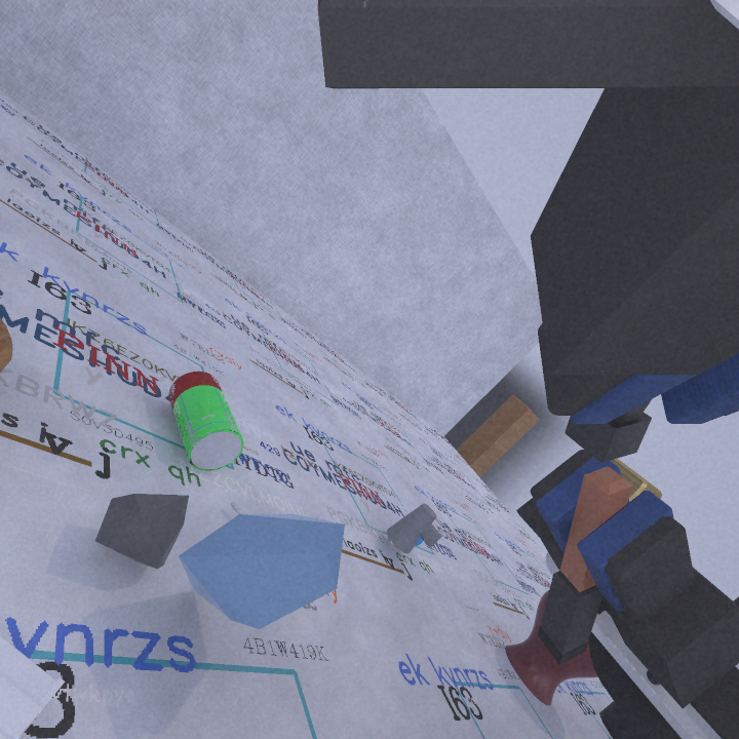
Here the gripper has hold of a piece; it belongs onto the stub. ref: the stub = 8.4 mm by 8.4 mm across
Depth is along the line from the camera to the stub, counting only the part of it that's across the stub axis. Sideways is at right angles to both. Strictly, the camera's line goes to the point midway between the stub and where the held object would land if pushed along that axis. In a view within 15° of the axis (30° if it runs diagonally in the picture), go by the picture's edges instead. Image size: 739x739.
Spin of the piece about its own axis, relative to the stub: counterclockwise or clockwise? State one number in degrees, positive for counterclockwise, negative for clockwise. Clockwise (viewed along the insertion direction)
1

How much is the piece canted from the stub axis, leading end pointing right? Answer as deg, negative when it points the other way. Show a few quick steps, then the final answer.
Leading end at (599, 442)
10 mm back along its center line: (612, 409)
If it were straight, that would be at (608, 409)
The difference has a component of 3.9 px right
At about 4.71 px/mm, that's 3.9 / 4.71 = 0.8 mm
Its rear end leans asin(0.8 / 10) = 5° that way, so its leading end points left
=> -5

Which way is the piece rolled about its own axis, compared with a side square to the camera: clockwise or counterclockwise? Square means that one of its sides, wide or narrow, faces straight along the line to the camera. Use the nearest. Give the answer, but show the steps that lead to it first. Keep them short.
Across its leading end, its midline runs from (581, 428) to (619, 458)
Square to the camera, that would run from (574, 433) to (626, 452)
So it's rolled about 33° clockwise
=> Clockwise

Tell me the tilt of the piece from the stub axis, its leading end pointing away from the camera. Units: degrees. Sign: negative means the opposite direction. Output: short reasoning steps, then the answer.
If it were straight, the piece would be seen about 55° from end-on
It's seen about 58° from end-on
Its rear end leans 58 - 55 = 3° away from the camera, so its leading end points towards the camera
=> -3

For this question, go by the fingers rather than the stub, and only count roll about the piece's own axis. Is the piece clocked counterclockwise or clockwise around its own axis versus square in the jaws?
Counterclockwise

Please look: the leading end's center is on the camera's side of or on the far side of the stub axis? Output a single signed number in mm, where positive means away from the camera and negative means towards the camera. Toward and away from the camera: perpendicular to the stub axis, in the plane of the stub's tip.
-5.4

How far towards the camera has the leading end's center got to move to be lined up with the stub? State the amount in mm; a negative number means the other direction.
-5.4
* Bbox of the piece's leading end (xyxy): [562, 423, 638, 463]
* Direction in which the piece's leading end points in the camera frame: [-0.06, 0.87, 0.50]
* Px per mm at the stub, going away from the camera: 2.3
